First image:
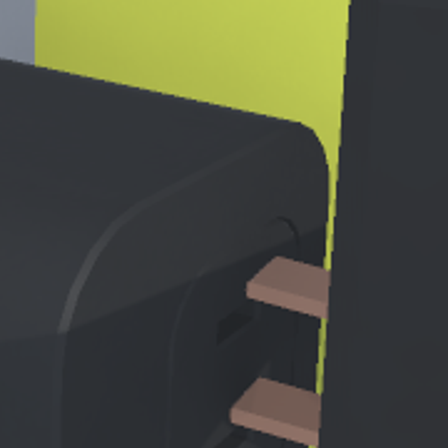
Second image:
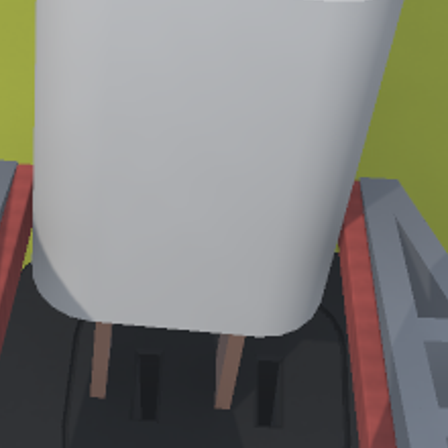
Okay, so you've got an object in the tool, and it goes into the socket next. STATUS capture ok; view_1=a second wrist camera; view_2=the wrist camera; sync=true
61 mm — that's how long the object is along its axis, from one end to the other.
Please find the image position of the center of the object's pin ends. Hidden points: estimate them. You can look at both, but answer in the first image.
[250, 337]

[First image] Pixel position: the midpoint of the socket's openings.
[236, 384]

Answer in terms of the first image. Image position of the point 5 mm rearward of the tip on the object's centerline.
[301, 351]

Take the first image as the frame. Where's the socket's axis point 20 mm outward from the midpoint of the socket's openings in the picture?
[435, 439]

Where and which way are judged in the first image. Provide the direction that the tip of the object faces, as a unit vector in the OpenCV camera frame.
[-0.96, -0.23, 0.16]

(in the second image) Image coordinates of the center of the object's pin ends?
[161, 377]

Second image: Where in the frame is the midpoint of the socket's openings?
[207, 387]

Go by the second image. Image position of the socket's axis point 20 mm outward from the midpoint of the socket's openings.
[212, 288]

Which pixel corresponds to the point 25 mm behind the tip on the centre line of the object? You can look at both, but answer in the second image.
[183, 223]

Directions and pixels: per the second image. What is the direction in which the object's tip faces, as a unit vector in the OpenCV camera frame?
[-0.10, 0.77, 0.63]

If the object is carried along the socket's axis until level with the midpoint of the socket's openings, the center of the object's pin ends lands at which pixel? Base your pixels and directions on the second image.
[161, 381]

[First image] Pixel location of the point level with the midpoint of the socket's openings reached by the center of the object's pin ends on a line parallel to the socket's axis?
[240, 335]

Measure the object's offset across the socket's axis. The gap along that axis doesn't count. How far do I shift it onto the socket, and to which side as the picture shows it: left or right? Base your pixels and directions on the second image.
5 mm to the right

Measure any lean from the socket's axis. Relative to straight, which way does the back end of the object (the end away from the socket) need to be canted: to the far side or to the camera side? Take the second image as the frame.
Camera side

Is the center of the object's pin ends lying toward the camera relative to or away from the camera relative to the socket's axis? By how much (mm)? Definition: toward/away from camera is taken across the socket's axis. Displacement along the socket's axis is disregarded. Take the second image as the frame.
1 mm away

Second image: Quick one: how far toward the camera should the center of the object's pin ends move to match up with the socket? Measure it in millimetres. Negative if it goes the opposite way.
1

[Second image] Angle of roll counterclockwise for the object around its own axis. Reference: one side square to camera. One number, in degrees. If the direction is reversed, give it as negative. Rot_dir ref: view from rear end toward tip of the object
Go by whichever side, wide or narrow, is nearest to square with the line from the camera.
4

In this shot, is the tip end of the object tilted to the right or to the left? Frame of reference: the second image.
It's tilted to the left.

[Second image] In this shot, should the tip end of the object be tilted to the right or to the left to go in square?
It should be tilted to the right.

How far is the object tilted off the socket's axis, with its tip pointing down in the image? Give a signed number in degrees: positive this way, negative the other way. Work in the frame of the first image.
-1

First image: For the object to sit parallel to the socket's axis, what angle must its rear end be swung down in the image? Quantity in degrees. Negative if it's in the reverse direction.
-1

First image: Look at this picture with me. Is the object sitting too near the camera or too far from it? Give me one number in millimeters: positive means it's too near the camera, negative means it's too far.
+2 mm
